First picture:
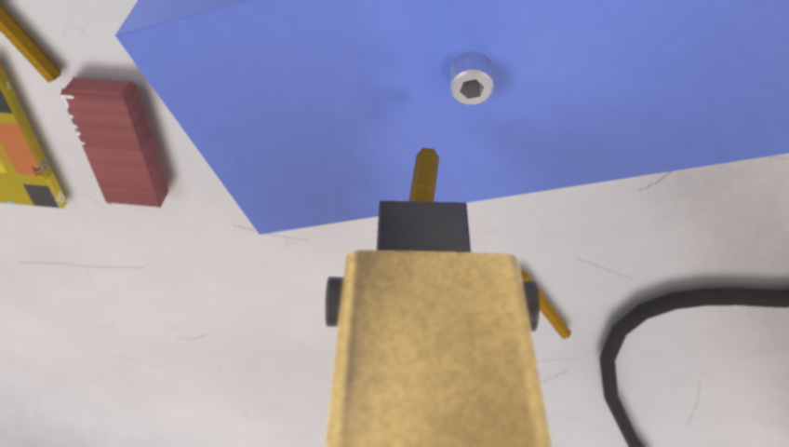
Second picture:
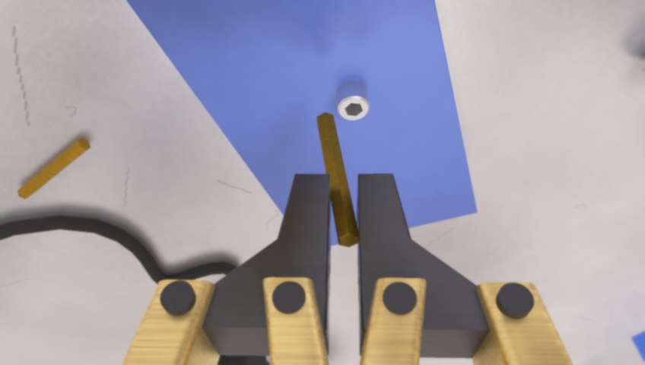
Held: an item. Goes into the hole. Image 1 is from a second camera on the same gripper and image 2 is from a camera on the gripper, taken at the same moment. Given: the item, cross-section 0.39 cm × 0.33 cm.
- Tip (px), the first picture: x=427, y=155
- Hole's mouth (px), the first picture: x=471, y=89
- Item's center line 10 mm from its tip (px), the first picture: x=422, y=195
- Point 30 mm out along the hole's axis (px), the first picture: x=474, y=224
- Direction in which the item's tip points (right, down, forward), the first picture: [0.13, -0.70, 0.71]
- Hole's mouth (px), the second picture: x=353, y=109
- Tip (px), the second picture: x=325, y=118
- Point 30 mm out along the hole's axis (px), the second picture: x=366, y=219
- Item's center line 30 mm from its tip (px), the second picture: x=348, y=238
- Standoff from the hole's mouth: 10 mm
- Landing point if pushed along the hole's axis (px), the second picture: x=323, y=87
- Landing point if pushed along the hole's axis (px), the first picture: x=429, y=117
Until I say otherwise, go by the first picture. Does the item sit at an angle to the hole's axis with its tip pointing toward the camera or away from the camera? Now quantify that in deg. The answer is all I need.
Away, 5.0°
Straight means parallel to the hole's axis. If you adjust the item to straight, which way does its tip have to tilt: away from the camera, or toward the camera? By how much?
Toward the camera, 5.0 degrees
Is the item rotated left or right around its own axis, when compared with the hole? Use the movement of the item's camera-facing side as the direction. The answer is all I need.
Right
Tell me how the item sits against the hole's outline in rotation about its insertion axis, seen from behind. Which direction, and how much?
Clockwise, 17.7 degrees
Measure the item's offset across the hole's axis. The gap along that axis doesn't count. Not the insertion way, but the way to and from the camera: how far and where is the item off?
6 mm too far from the camera
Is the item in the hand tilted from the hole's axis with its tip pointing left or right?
Right
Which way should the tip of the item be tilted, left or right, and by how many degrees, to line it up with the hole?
Left, 3.1 degrees
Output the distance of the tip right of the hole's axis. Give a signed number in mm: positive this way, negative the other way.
-7
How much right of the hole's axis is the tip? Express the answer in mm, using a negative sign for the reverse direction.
-7
